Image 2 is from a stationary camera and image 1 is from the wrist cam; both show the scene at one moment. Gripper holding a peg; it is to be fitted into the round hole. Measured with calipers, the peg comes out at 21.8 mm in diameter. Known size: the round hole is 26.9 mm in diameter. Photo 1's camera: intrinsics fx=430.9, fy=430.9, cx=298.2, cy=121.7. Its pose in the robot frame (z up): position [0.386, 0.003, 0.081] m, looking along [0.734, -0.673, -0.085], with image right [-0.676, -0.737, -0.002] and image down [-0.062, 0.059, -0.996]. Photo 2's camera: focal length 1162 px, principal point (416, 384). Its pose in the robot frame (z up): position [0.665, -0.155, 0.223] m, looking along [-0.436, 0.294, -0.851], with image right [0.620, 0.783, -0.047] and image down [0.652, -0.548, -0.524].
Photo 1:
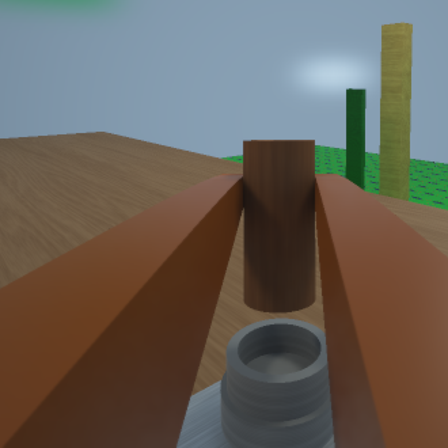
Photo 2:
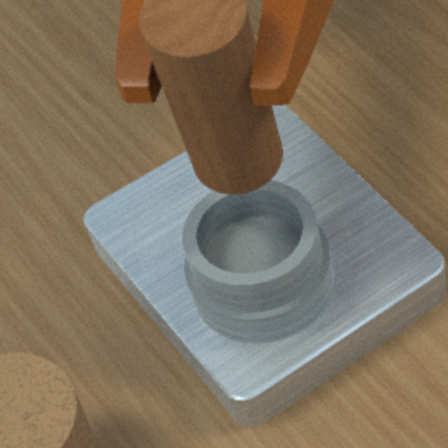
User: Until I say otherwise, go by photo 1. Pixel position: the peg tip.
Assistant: (279, 298)
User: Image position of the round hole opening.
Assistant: (279, 346)
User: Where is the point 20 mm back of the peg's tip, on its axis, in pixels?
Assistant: (279, 231)
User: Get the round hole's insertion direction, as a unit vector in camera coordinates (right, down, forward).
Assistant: [0.00, 1.00, 0.09]
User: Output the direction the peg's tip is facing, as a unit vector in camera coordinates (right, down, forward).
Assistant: [0.01, 1.00, -0.03]
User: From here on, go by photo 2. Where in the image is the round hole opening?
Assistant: (249, 230)
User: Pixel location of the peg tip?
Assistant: (237, 156)
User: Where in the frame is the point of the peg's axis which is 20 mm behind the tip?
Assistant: (220, 102)
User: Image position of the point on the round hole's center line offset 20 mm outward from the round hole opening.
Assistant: (235, 176)
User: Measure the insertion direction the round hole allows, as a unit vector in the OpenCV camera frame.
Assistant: [0.05, 0.52, 0.85]
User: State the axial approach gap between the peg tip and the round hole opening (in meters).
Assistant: 0.020 m
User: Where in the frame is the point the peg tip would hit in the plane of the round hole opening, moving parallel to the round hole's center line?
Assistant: (251, 210)
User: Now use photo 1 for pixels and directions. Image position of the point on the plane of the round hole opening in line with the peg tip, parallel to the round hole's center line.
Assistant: (280, 359)
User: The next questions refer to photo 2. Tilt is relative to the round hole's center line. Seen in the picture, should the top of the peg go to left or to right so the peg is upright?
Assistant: right
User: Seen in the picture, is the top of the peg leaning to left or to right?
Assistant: left
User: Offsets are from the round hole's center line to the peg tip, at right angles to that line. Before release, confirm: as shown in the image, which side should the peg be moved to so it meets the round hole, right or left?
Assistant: Left
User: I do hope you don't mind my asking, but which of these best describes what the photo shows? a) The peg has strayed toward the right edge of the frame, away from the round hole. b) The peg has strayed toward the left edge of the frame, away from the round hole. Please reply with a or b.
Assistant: a
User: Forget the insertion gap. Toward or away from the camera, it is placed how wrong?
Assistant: Too far away from the camera
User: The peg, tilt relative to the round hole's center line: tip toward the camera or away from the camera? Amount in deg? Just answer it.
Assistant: Away, 6 degrees
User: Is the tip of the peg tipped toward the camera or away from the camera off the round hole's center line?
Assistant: Away
